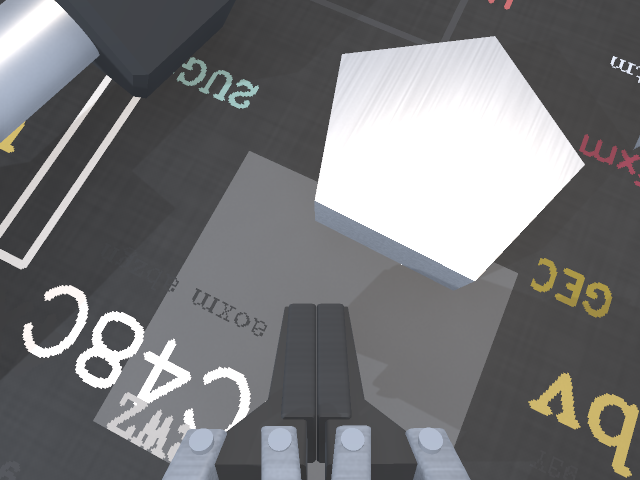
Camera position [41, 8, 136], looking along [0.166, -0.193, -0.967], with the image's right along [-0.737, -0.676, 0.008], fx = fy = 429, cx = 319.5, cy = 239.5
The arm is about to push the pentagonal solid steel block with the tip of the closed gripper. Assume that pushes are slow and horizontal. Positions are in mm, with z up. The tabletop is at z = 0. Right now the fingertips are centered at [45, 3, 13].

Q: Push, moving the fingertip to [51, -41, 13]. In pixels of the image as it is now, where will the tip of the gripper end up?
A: [399, 206]

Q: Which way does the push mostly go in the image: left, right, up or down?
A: up

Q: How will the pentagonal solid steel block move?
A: It slides along with almost no turn.
